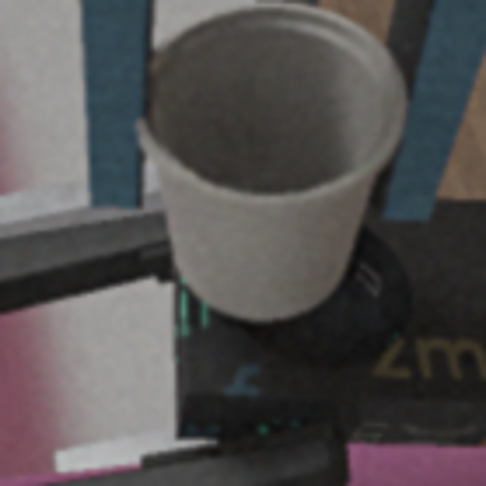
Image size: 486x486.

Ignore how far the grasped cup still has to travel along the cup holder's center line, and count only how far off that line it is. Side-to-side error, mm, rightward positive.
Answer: -10.1 mm
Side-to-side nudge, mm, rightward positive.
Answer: 10.1 mm
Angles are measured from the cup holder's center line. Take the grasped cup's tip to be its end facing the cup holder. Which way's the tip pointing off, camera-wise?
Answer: Away from the camera.
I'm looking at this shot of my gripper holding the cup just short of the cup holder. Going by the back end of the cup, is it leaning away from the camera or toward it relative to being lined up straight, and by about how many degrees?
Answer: Toward the camera, 6°
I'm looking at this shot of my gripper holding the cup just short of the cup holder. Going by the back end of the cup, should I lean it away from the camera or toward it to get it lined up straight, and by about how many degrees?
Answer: Away from the camera, 6°
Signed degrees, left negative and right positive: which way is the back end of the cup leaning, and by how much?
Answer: -6°
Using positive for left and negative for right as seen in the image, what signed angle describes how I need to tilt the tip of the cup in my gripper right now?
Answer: 6°
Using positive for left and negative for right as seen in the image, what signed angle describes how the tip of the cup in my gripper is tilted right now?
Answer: -6°
